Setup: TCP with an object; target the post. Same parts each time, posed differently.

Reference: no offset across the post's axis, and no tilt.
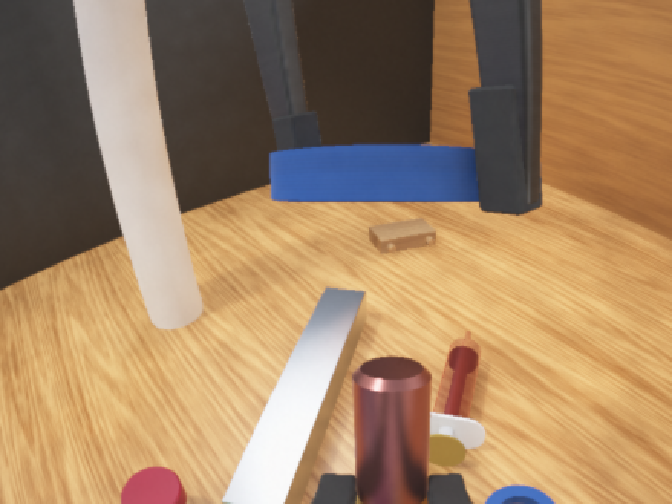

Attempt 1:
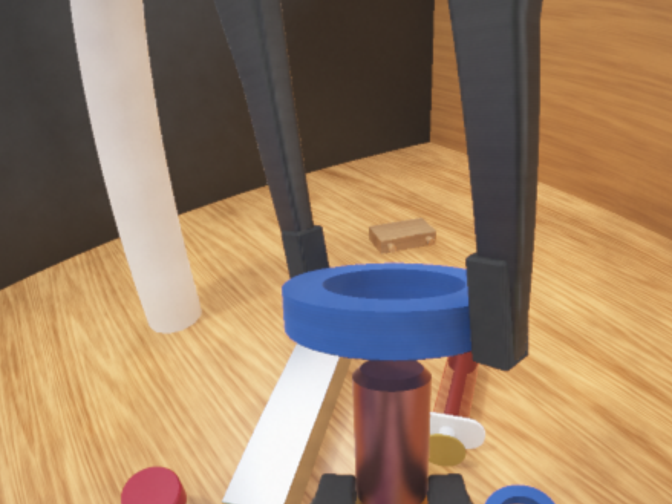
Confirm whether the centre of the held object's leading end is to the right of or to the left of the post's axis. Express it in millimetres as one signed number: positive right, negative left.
0.4

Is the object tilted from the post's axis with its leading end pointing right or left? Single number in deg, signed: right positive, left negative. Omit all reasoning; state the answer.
0

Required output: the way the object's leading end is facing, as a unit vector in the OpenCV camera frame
[0.00, 0.94, 0.35]

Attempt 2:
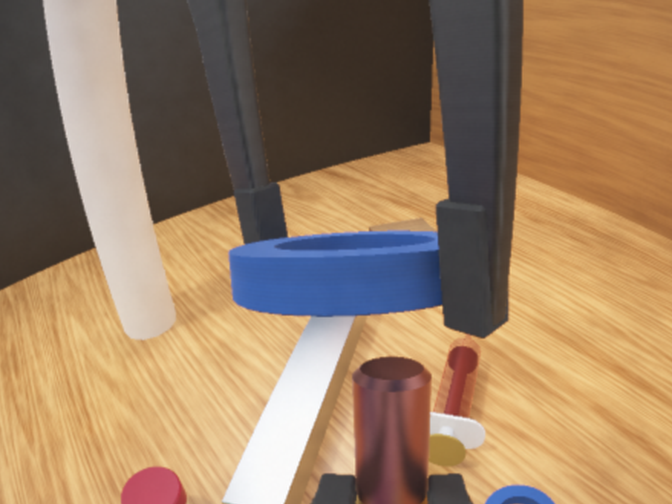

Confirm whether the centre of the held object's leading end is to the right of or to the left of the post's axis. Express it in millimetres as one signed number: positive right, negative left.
-6.2

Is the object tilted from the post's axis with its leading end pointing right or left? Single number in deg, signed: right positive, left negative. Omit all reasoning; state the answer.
2

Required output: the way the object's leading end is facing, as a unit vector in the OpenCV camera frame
[0.03, 0.95, 0.31]

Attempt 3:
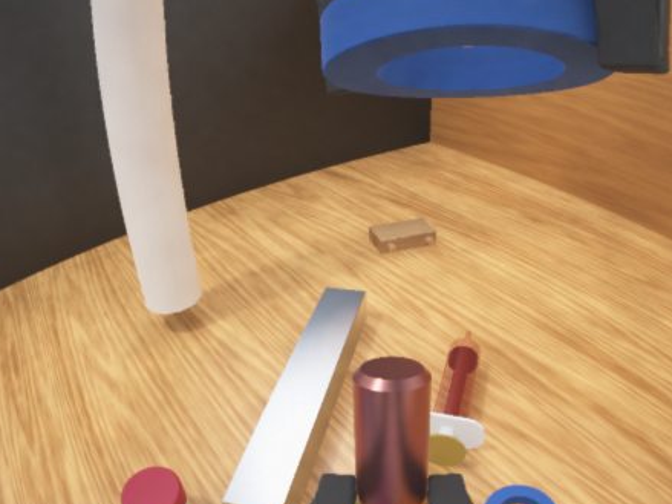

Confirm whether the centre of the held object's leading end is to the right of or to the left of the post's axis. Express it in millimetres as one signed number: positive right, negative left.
12.4

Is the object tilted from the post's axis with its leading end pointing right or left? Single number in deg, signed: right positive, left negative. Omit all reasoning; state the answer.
3

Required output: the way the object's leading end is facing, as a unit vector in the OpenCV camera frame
[0.05, 0.95, 0.30]

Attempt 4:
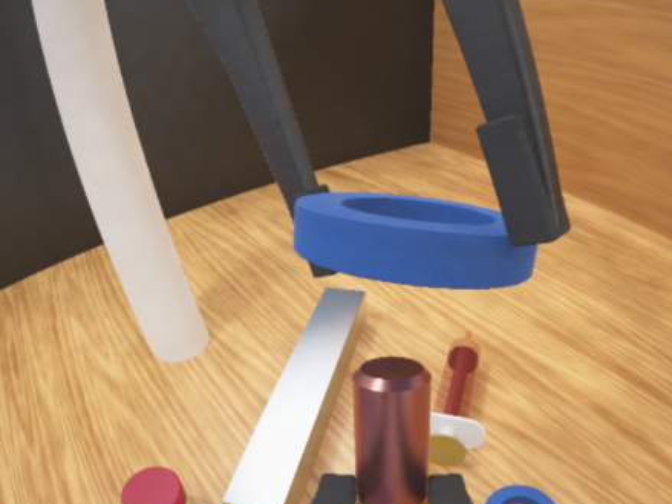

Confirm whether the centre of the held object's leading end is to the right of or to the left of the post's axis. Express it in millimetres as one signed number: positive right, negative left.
3.9

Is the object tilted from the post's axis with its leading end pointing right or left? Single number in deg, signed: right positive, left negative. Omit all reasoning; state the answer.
-6

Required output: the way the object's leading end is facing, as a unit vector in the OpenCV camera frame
[-0.10, 0.91, 0.41]

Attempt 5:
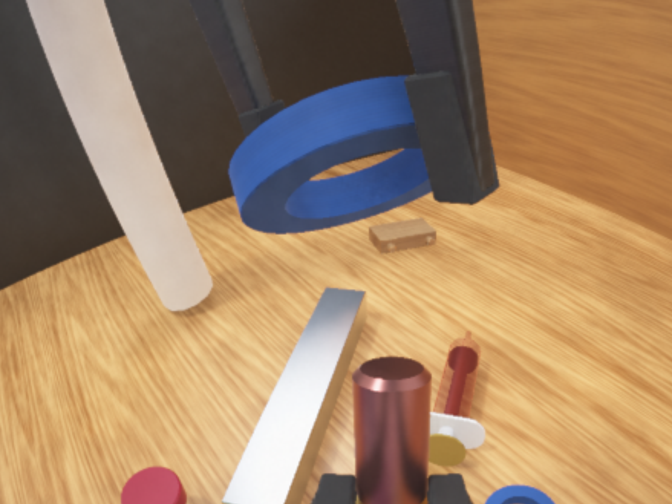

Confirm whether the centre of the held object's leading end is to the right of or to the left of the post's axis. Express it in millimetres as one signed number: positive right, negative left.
-4.8

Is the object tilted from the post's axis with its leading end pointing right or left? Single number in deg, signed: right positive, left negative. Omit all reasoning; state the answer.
17

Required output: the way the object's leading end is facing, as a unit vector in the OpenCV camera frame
[0.31, 0.95, 0.01]

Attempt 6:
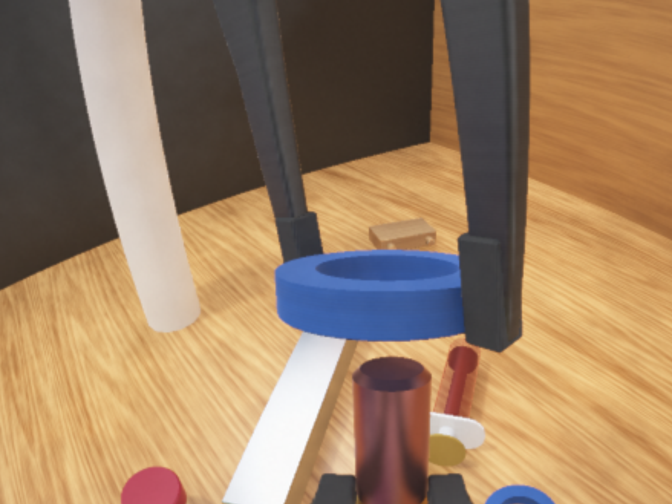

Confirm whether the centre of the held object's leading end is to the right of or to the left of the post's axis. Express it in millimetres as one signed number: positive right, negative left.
-0.8

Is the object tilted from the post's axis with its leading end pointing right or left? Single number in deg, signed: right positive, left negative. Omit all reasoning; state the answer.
0

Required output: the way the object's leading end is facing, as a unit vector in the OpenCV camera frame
[0.00, 0.94, 0.35]

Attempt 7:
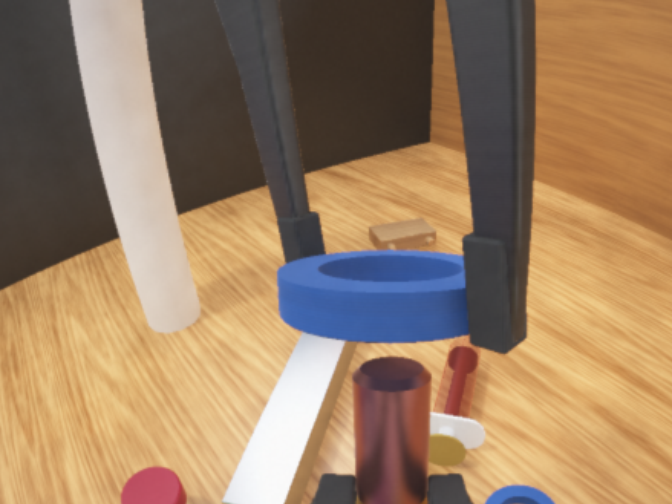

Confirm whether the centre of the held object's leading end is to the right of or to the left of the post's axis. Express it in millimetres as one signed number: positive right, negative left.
-0.3

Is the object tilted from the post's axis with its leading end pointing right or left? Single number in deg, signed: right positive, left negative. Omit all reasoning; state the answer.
0

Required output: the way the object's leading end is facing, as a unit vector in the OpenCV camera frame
[0.00, 0.94, 0.35]
